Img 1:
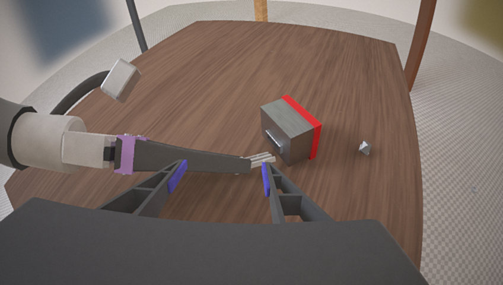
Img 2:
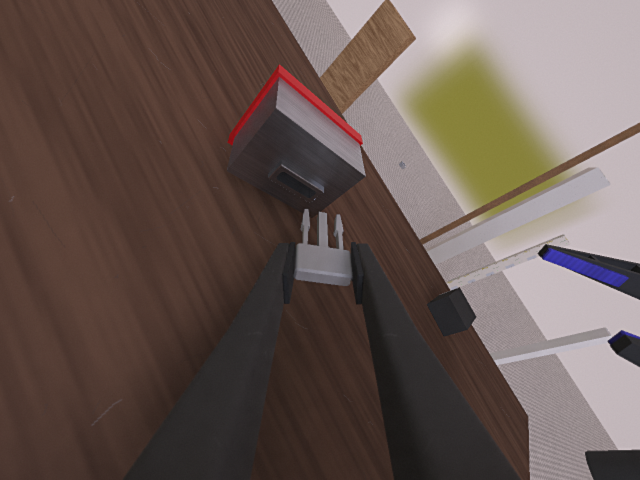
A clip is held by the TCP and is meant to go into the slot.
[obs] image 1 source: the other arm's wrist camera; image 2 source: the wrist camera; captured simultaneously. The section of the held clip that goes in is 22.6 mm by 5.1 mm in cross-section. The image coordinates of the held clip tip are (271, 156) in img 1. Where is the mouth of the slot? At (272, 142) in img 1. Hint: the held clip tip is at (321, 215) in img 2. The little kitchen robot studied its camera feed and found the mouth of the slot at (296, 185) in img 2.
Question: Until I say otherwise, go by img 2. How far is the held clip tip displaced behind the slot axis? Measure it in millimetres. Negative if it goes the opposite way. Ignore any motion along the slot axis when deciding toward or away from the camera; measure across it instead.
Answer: 11.3

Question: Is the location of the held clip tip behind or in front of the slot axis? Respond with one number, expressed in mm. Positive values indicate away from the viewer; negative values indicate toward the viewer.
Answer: 11.3

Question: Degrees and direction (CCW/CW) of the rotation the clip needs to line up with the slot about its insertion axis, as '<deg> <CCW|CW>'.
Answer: 29 CW

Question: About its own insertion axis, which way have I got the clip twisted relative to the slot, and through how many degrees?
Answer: Counterclockwise, through 29 degrees.

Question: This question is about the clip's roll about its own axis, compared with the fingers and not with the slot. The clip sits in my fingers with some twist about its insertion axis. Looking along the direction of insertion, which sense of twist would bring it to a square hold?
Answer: Counterclockwise

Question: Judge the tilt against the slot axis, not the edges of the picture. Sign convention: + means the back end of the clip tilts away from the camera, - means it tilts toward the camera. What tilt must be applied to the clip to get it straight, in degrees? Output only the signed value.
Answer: +9

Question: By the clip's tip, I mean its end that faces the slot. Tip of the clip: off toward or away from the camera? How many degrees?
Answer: Away, 9°

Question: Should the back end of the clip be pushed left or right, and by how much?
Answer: Right, 2°

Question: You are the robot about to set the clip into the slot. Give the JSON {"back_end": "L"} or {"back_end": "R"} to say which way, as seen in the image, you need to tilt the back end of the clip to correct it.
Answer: {"back_end": "R"}
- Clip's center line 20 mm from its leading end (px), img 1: (254, 161)
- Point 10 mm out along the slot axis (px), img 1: (264, 145)
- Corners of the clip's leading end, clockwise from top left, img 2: (304, 208), (340, 214), (337, 221), (302, 215)
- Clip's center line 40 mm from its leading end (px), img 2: (323, 270)
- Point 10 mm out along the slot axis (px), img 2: (296, 198)
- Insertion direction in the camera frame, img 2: [-0.03, -0.80, 0.60]
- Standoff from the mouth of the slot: 12.1 mm
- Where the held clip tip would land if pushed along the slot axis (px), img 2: (320, 199)
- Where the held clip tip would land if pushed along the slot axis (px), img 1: (281, 151)
